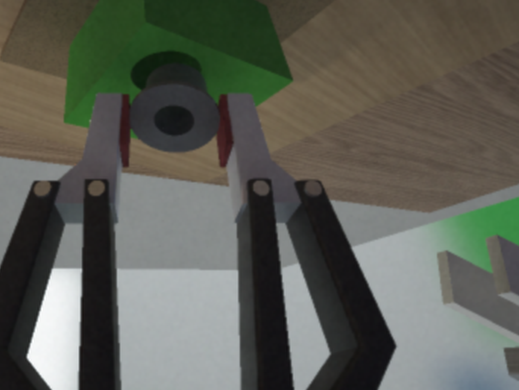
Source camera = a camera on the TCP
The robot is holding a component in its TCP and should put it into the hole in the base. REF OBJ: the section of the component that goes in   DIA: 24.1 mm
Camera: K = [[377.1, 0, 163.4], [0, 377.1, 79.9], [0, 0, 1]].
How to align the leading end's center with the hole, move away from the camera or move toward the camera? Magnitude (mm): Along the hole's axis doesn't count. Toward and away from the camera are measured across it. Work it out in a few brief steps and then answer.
Leading end at [176, 88], hole at [166, 74]
Gap along the axis ≈ 4.2 mm
Pushed straight in, it lands at [175, 80]
Its miss has a component of 6.7 px away from the camera
Scale that way ≈ 1.49 px/mm
Offset = 6.7 / 1.49 = 4.5 mm
So: 4.5 mm toward
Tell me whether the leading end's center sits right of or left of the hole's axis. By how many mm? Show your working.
Leading end at [176, 88], hole at [166, 74]
Gap along the axis ≈ 4.2 mm
Pushed straight in, it lands at [175, 80]
Its miss has a component of 8.2 px right
Scale that way ≈ 2.52 px/mm
Offset = 8.2 / 2.52 = 3.3 mm
So: 3.3 mm right
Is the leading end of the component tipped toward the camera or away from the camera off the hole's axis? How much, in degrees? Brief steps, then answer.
If it were straight, the component would be seen about 55° from end-on
It's seen about 37° from end-on
Its tail end leans 55 - 37 = 18° toward the camera, so its leading end points away from the camera
So: 18° away
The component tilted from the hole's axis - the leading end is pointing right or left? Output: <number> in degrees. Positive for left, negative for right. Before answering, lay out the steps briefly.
Leading end at [176, 88]
10 mm back along its center line: [175, 104]
If it were straight, that would be at [179, 110]
The difference has a component of 3.2 px left
At about 2.65 px/mm, that's 3.2 / 2.65 = 1.2 mm
Its tail end leans asin(1.2 / 10) = 7° that way, so its leading end points right
So: -7
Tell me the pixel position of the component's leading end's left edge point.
[146, 89]
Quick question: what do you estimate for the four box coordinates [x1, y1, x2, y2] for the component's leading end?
[146, 63, 206, 111]
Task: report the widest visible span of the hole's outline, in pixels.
71
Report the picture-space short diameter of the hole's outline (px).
43
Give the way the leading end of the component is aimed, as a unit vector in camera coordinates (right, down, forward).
[0.07, -0.59, 0.81]
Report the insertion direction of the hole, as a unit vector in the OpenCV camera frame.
[-0.09, -0.80, 0.59]
